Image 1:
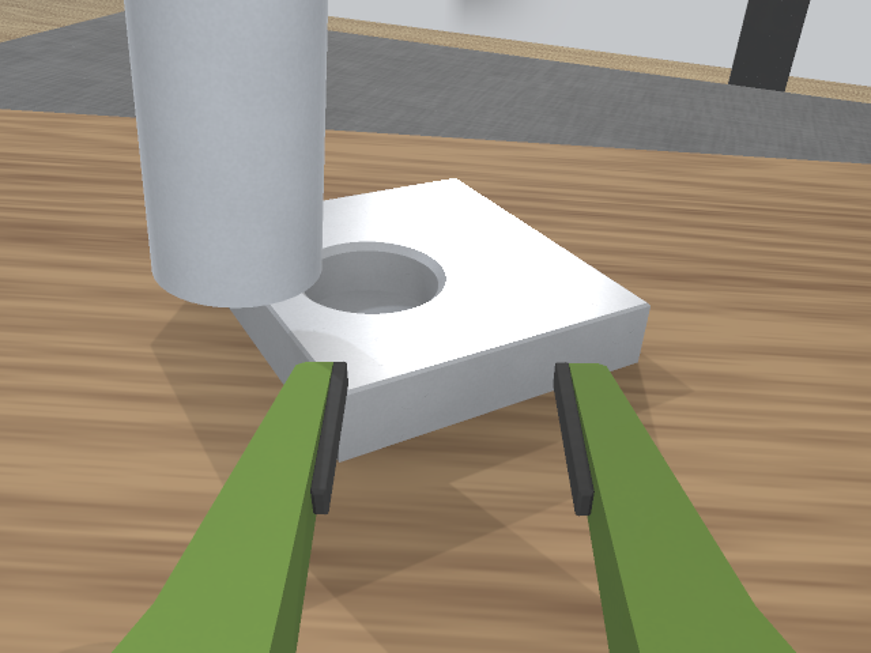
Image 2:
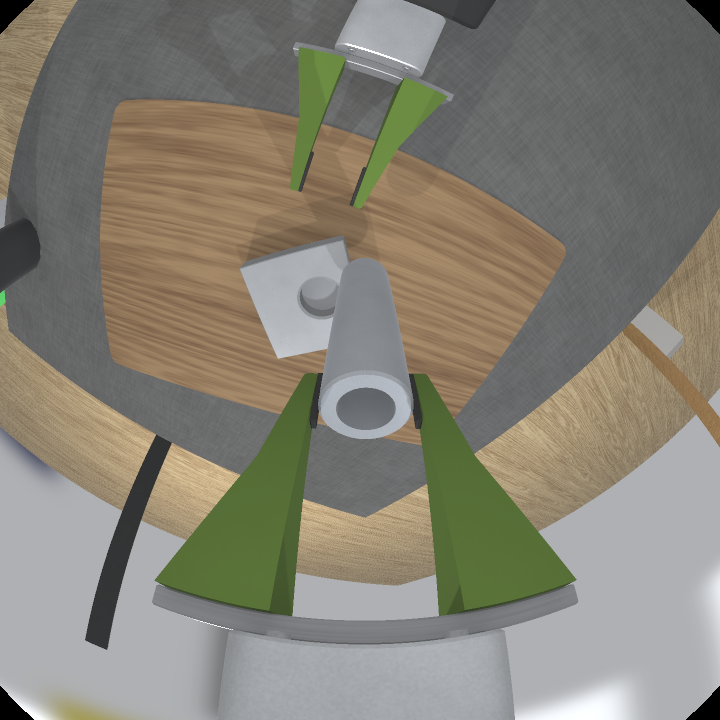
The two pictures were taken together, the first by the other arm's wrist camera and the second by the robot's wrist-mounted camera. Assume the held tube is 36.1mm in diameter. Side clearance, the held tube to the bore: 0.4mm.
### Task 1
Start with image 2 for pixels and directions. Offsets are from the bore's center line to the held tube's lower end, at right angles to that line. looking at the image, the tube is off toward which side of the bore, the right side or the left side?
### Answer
the right side

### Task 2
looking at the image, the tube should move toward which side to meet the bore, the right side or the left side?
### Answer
the left side

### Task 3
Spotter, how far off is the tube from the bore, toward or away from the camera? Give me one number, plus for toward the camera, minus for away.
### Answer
+26.6 mm

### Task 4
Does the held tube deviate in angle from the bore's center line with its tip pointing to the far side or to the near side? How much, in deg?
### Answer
far side, 1.2 degrees

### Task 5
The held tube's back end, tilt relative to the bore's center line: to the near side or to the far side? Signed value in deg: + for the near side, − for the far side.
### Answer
+1.2

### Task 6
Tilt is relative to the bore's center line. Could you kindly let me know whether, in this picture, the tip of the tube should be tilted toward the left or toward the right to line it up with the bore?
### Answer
The tip should be tilted toward the left.
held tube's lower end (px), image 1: (238, 264)
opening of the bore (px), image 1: (370, 274)
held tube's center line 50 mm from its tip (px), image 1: (229, 27)
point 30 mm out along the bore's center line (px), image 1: (371, 168)
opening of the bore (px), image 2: (320, 298)
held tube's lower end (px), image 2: (364, 280)
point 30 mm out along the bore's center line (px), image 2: (317, 315)
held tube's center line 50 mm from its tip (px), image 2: (365, 309)
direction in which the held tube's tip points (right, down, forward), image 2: [0.01, -0.58, 0.81]
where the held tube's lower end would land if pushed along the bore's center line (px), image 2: (363, 271)
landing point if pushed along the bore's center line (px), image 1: (244, 338)

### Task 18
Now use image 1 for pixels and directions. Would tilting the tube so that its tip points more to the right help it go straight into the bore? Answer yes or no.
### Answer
yes

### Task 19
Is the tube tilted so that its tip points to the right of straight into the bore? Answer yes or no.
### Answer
no

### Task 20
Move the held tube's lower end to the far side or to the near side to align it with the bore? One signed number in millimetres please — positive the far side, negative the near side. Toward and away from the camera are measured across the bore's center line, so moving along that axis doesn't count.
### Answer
+29.6

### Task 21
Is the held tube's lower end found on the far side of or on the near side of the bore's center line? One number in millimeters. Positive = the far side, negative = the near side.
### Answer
-29.6
